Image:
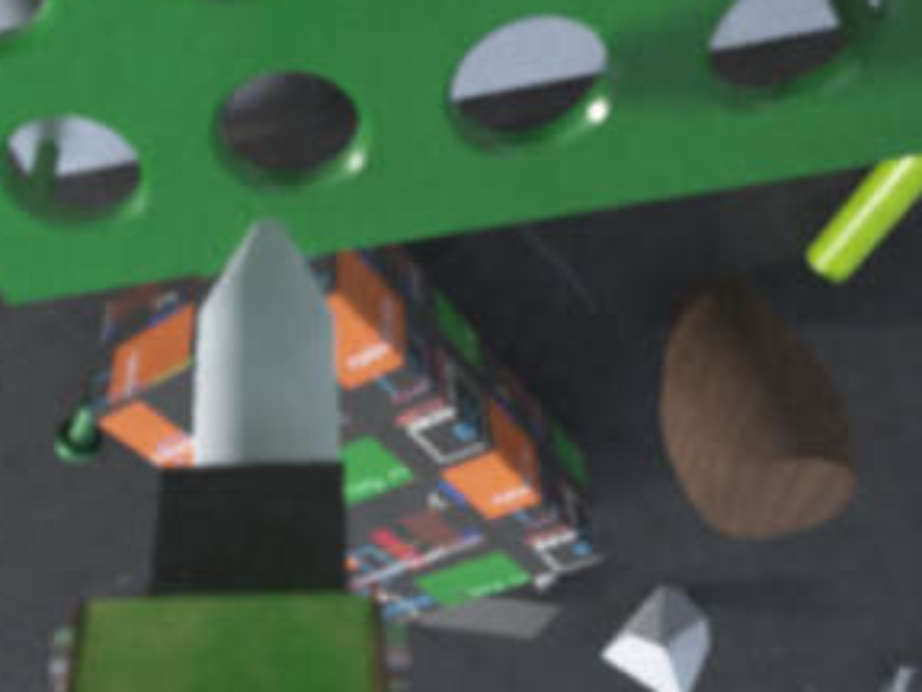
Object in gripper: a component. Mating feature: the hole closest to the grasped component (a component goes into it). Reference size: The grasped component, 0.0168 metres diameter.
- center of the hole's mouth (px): (289,137)
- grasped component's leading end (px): (268,229)
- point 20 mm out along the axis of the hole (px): (290,243)
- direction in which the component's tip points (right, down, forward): [0.01, -0.88, 0.47]
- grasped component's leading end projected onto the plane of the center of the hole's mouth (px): (269,136)
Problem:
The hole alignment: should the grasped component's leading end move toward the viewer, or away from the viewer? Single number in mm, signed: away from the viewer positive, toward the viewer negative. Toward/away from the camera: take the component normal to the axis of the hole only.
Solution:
0
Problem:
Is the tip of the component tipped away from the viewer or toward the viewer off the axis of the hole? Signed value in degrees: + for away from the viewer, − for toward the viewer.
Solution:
-2
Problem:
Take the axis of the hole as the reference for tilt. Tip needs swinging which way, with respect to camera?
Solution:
Away from the camera.
